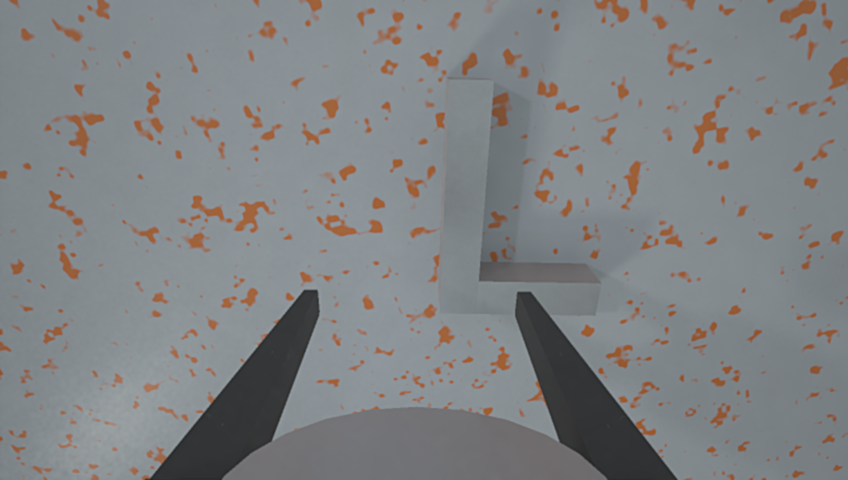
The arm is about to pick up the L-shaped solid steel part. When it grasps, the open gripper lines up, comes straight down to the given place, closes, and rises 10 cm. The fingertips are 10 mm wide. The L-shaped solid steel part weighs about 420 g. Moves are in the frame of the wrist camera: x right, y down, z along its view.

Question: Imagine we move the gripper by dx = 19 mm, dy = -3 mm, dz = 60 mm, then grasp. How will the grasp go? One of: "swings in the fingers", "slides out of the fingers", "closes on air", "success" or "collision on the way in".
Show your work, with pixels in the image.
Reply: Open fingertips: [389, 276] and [529, 277]
Their height above the table: 11 mm
Way in: a finger hits the L-shaped solid steel part at [541, 281].
Answer: collision on the way in

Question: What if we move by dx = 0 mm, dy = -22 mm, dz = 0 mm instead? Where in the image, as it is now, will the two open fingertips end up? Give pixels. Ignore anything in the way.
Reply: [319, 234] and [515, 236]

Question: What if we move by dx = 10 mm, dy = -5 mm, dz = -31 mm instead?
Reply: [327, 296] and [577, 298]
